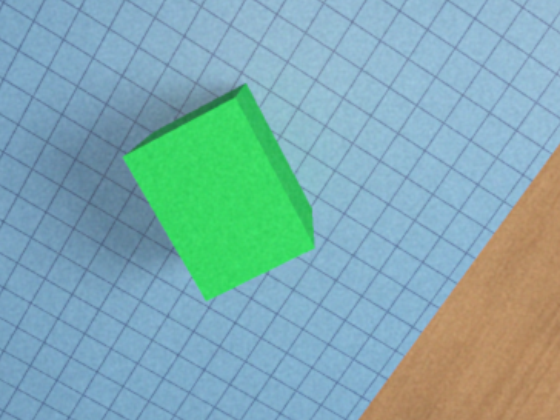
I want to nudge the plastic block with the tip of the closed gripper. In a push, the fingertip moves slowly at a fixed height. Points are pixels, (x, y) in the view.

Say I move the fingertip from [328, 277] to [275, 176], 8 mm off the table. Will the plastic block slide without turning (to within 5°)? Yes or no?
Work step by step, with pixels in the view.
In the view, it goes mostly up.
The center of mass is at [227, 185]. Projected to the push's height, it's at [231, 174].
The push's line passes right of the center of mass.
Pushing up, right of the center of mass, turns it counterclockwise.
Answer: No
